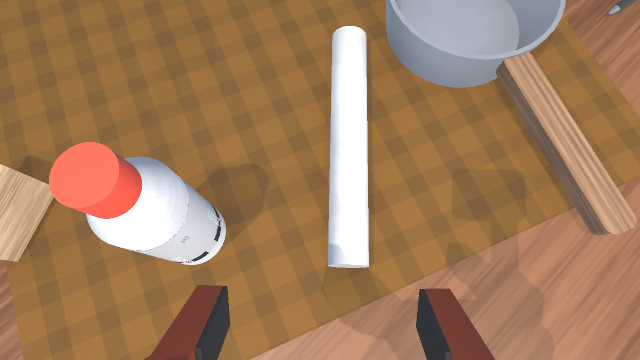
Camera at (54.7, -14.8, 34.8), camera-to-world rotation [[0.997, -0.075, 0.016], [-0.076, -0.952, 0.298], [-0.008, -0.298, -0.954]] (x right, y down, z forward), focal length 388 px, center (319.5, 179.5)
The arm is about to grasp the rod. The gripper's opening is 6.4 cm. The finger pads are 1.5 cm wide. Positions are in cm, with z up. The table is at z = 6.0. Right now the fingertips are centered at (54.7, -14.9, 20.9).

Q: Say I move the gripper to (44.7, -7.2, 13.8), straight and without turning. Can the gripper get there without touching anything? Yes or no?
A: No

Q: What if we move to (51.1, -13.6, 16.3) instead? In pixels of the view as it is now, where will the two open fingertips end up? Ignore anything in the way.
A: (175, 279) and (313, 280)

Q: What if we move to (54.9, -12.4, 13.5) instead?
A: (265, 254) and (383, 256)

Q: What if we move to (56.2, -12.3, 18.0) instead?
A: (280, 238) and (427, 240)

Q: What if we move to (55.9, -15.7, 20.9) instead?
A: (267, 323) and (458, 326)

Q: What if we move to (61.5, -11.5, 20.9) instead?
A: (412, 191) and (586, 193)

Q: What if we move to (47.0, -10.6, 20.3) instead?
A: (33, 202) and (197, 204)
